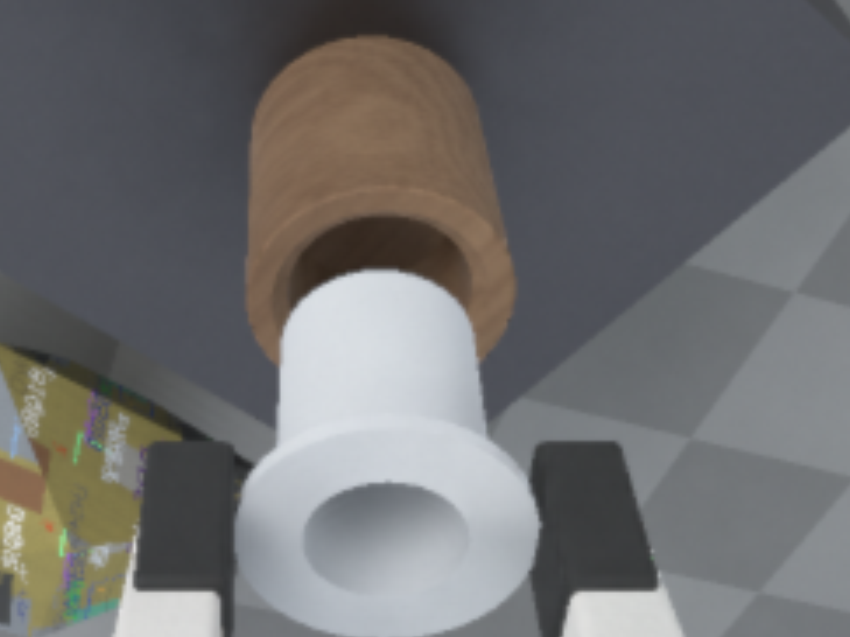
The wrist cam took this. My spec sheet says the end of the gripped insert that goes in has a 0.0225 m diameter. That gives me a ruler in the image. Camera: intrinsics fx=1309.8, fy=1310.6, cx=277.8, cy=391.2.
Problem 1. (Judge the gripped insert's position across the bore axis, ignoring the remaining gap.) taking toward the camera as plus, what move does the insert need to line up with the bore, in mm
-4.1 mm

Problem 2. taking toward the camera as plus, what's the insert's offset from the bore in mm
+4.1 mm

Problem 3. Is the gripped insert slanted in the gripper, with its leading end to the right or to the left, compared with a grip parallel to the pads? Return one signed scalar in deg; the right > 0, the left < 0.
2

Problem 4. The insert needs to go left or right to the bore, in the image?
Right

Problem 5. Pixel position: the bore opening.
[380, 302]

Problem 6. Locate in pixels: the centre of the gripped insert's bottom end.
[377, 349]

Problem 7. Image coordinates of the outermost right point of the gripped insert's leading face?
[474, 342]

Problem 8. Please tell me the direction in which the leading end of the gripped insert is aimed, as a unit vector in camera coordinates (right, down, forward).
[0.03, -0.65, 0.76]

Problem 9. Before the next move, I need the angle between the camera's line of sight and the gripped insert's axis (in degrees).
39°

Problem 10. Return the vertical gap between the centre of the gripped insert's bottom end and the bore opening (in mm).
14.1 mm

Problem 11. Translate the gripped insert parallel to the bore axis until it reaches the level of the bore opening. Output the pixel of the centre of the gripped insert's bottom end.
[371, 277]

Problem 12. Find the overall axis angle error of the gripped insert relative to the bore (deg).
2°
